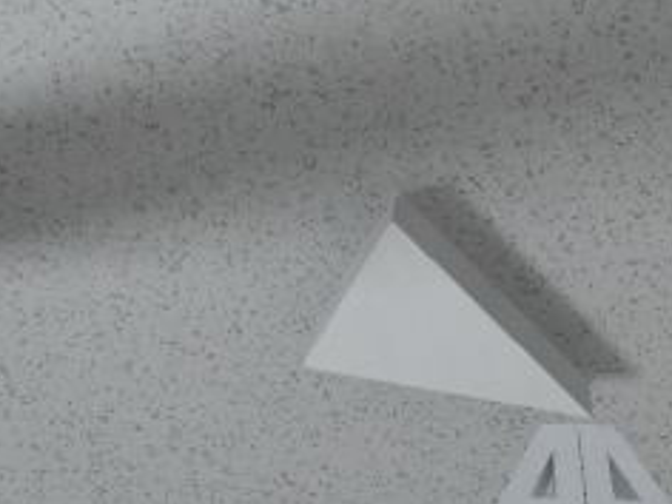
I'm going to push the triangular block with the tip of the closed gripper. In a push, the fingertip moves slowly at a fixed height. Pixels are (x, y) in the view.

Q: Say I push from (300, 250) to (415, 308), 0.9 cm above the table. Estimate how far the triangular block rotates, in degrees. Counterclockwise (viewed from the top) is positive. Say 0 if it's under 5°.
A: 0
